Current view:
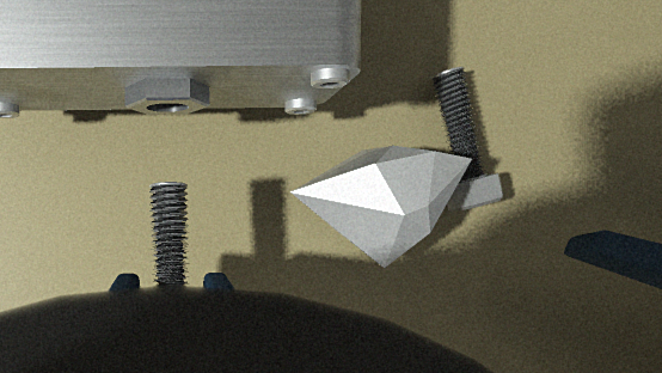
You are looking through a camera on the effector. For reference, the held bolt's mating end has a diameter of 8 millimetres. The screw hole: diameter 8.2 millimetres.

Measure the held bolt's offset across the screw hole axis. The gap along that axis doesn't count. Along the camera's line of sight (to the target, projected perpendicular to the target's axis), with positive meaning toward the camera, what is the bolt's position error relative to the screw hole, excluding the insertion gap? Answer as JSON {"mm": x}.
{"mm": -2.8}

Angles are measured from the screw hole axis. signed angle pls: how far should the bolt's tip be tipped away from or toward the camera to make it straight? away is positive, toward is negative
-3°

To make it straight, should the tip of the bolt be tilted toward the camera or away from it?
The tip should be tilted 3° toward the camera.

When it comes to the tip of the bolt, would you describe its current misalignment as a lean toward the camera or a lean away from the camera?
Away
